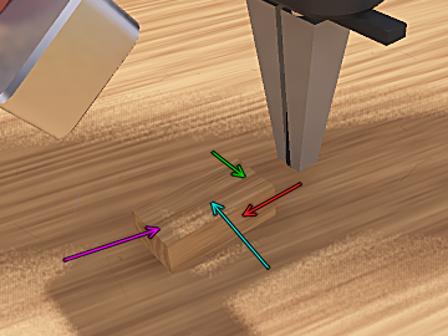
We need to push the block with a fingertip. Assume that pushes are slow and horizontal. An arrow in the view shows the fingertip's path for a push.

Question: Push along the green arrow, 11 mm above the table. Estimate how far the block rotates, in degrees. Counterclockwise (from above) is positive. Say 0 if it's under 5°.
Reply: -22
